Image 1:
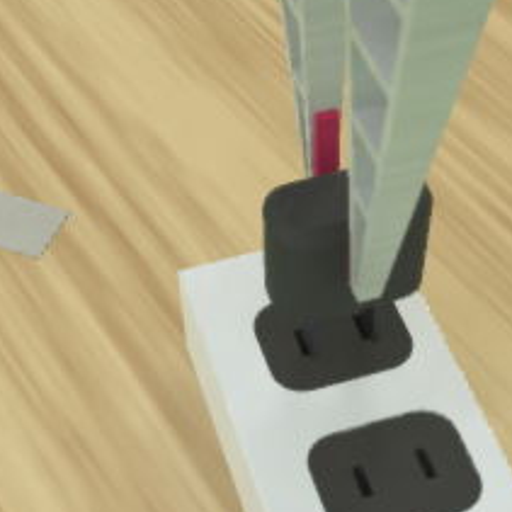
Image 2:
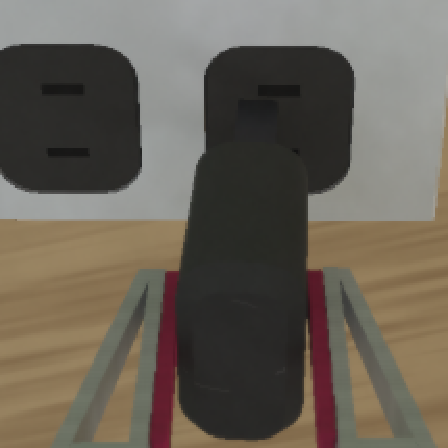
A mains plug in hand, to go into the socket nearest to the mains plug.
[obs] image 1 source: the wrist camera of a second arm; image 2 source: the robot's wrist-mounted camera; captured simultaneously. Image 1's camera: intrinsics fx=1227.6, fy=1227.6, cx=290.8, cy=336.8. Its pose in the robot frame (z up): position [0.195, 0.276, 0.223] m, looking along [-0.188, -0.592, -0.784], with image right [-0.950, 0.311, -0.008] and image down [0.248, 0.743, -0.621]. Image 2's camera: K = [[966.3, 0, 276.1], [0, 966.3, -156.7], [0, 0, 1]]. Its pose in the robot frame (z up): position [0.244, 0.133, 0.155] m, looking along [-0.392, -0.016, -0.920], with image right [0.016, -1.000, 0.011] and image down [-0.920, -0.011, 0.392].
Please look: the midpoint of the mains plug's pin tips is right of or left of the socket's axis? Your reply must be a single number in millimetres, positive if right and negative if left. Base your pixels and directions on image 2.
-3
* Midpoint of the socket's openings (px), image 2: [278, 122]
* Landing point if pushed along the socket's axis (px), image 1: [339, 346]
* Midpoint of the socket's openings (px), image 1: [332, 334]
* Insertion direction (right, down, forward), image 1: [0.01, 0.62, 0.78]
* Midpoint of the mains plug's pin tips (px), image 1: [340, 339]
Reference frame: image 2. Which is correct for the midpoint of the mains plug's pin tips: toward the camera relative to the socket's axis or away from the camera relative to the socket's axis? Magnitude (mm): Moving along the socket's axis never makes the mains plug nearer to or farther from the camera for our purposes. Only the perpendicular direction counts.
0 mm
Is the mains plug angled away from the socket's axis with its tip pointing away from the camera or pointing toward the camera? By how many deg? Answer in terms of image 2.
0.3° away
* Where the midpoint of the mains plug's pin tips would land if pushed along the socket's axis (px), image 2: [257, 124]
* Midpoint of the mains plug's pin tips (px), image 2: [257, 134]
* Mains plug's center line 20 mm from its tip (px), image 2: [250, 227]
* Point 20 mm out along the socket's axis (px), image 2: [280, 213]
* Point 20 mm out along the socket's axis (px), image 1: [334, 269]
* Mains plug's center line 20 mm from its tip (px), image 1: [343, 276]
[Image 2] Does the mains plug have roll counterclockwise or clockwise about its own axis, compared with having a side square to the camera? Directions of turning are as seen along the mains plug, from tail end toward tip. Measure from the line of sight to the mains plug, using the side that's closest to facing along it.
Counterclockwise
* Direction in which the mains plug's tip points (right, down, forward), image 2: [0.03, -0.39, 0.92]
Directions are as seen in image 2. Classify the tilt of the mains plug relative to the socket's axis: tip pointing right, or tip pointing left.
Right
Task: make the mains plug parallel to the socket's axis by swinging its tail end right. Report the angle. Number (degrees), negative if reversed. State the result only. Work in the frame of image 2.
2.5
